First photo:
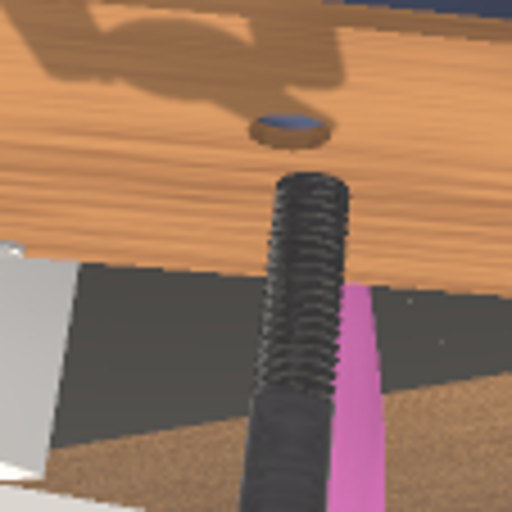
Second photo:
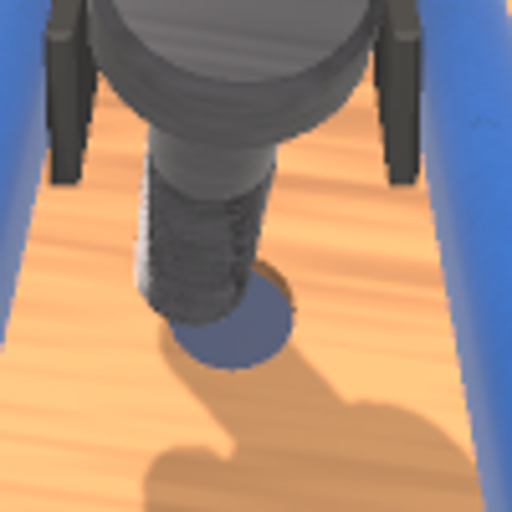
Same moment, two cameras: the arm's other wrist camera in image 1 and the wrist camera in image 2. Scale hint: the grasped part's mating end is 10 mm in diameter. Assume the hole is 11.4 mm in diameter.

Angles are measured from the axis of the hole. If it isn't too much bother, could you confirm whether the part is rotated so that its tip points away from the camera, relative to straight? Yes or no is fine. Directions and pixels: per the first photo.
Yes

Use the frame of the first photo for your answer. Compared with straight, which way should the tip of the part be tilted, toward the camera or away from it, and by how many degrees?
Toward the camera, 4.2°

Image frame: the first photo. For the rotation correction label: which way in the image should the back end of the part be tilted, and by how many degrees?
Right, 2.7°

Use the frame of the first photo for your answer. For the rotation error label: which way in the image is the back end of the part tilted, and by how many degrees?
Left, 2.7°
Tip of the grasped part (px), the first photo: [313, 187]
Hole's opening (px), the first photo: [289, 133]
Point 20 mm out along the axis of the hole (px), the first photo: [280, 283]
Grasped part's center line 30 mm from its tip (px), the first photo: [289, 433]
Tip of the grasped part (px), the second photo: [192, 273]
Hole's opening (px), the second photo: [231, 310]
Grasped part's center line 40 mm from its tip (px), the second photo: [225, 56]
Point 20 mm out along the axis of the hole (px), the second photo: [238, 203]
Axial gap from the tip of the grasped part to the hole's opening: 8 mm
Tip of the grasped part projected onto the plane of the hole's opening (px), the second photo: [191, 312]
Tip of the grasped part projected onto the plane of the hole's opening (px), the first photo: [315, 133]

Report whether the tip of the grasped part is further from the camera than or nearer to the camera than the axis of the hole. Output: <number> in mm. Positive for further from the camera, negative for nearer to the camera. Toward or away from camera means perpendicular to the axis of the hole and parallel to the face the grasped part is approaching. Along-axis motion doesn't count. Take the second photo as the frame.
0
